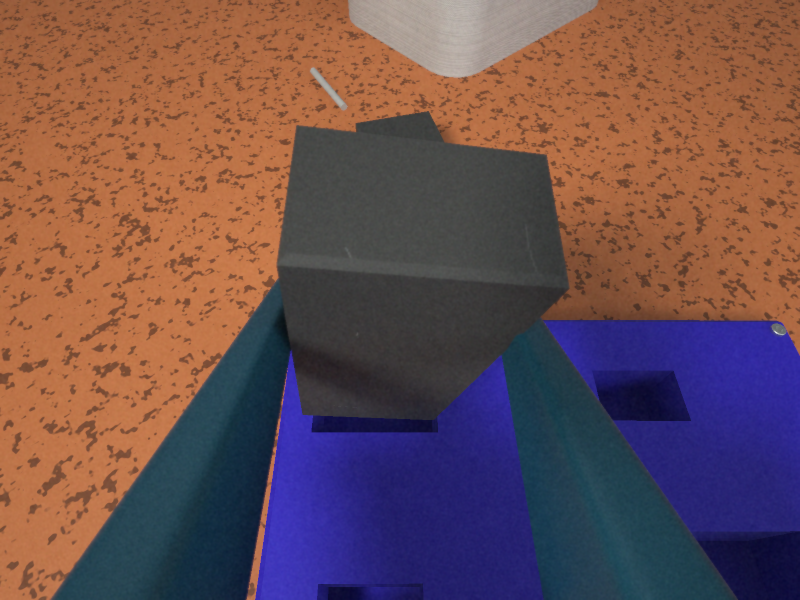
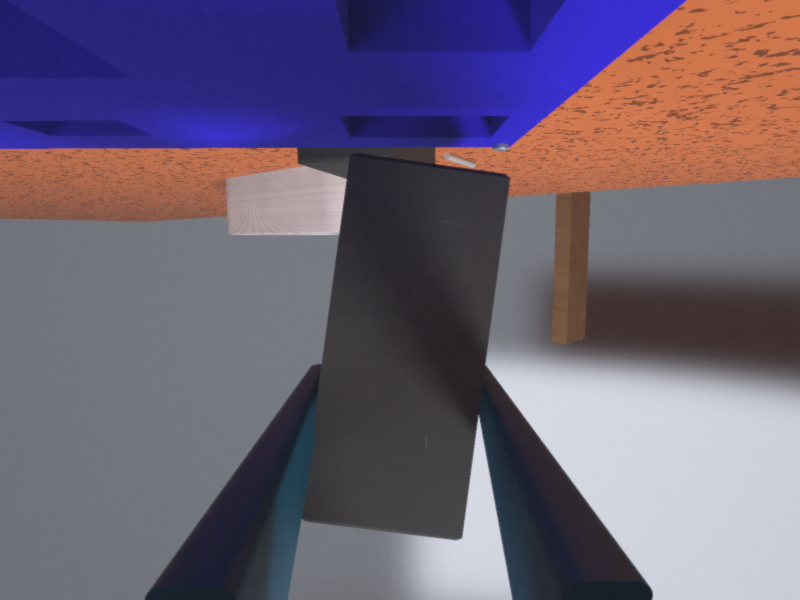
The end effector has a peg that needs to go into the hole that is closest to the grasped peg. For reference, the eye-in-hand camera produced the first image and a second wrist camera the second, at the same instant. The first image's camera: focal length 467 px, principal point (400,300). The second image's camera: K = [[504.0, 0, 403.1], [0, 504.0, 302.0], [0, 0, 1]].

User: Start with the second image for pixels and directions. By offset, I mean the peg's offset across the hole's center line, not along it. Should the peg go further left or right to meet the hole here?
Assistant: left
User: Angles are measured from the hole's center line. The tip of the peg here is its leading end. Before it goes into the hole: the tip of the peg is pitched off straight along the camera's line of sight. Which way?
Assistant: Away from the lens
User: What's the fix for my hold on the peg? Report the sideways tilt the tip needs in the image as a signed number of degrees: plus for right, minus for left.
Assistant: -8°
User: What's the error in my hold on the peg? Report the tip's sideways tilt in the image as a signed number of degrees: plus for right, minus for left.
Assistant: 8°
